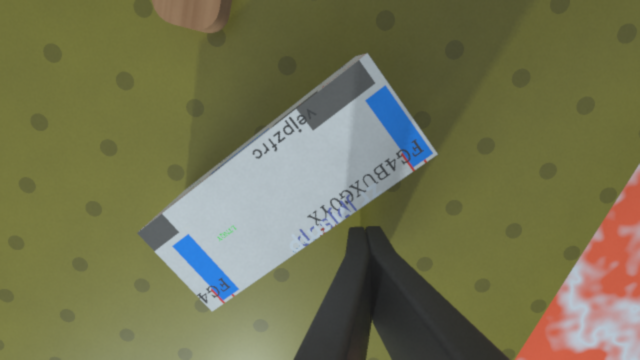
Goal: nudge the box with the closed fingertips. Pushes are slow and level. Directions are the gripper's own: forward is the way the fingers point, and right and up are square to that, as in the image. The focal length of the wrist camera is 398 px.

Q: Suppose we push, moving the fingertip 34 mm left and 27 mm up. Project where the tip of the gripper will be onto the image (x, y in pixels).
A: (250, 184)

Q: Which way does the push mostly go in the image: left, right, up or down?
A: left

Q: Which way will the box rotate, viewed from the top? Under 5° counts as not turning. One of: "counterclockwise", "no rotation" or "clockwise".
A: clockwise

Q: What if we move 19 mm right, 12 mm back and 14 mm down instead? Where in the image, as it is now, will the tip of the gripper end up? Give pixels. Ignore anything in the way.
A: (434, 318)

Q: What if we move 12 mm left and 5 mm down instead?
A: (329, 275)

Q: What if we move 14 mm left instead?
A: (320, 262)
